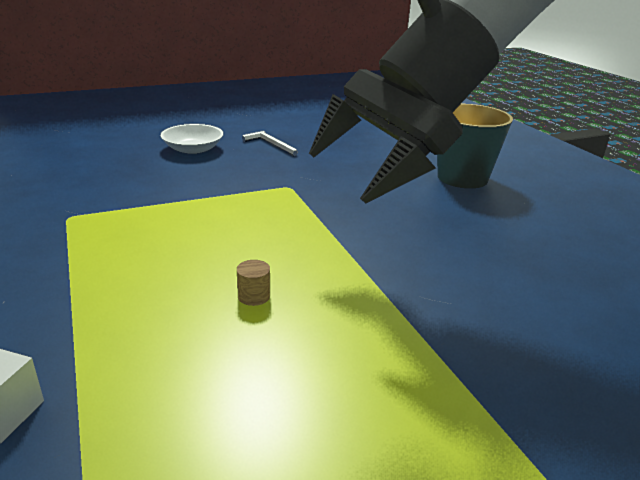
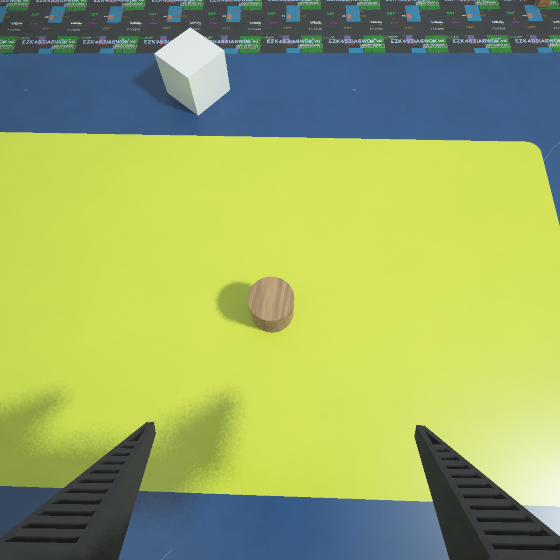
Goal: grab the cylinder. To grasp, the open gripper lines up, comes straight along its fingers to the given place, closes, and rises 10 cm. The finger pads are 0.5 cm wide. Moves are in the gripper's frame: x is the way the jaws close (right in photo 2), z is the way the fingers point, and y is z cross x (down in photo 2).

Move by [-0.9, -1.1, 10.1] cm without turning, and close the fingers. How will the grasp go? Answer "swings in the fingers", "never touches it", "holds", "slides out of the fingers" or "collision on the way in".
slides out of the fingers
